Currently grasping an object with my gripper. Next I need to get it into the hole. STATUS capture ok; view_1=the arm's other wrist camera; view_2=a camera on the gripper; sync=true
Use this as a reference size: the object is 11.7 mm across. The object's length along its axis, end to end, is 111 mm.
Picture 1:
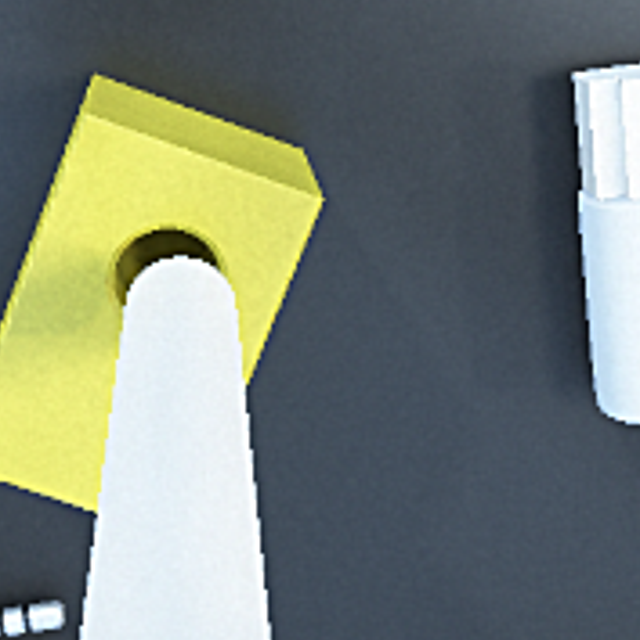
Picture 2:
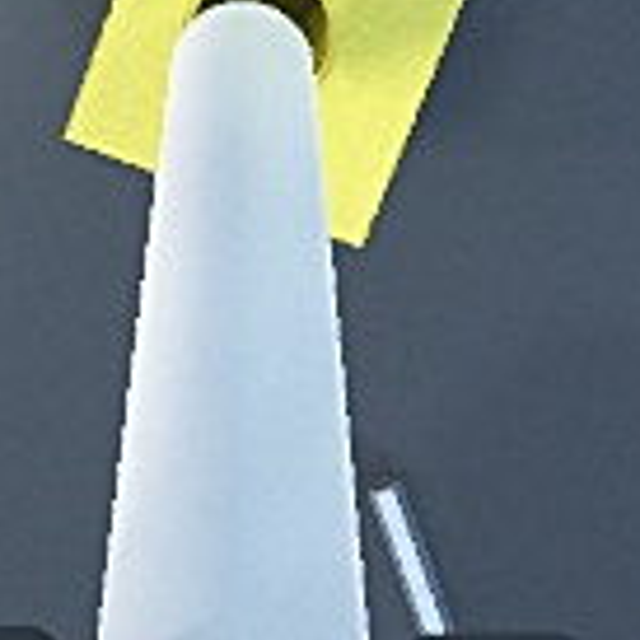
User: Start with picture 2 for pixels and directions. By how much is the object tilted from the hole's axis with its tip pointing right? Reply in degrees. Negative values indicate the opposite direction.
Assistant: -1
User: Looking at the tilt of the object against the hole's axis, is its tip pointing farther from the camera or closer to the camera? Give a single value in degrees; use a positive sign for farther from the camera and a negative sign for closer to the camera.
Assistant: -1
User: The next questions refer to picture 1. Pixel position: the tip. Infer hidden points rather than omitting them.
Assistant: x=180, y=310
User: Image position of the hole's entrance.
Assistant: x=167, y=282
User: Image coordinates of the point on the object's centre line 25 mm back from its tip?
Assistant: x=179, y=395
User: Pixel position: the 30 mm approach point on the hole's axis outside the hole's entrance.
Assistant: x=169, y=383
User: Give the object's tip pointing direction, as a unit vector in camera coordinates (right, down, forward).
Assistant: [0.00, -0.20, 0.98]
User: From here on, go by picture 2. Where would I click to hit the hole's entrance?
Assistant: x=260, y=36
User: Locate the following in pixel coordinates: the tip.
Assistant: x=242, y=69
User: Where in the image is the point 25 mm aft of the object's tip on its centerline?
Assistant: x=240, y=185
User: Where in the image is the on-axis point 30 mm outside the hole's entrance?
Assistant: x=253, y=153
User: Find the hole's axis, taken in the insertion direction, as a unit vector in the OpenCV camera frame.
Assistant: [0.02, -0.17, 0.99]
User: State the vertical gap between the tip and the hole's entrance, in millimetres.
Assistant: 9.6
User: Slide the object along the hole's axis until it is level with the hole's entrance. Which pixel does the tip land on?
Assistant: x=245, y=37
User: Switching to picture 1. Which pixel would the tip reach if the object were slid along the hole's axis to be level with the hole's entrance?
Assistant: x=179, y=282
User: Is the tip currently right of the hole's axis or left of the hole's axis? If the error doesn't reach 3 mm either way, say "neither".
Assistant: neither
